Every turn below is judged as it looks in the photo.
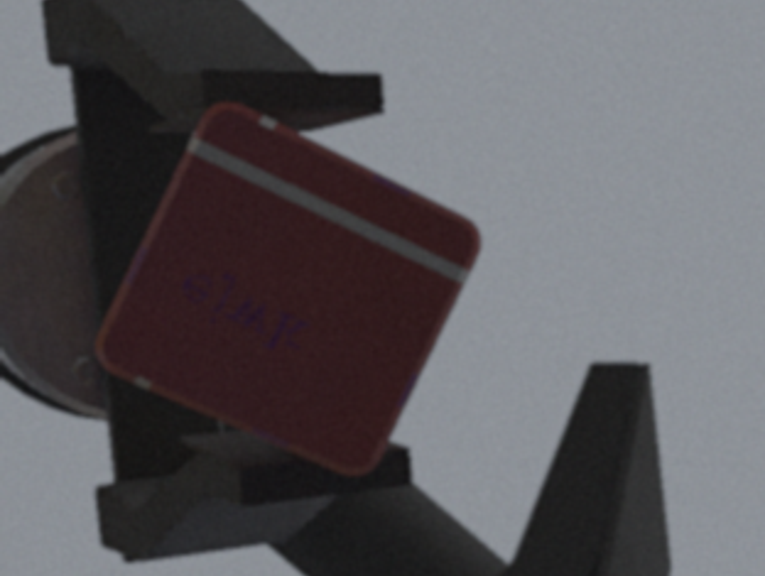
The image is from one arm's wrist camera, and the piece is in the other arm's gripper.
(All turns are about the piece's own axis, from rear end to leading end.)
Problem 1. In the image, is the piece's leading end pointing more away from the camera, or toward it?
toward
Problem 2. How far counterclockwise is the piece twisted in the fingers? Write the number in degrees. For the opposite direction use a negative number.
-29.1
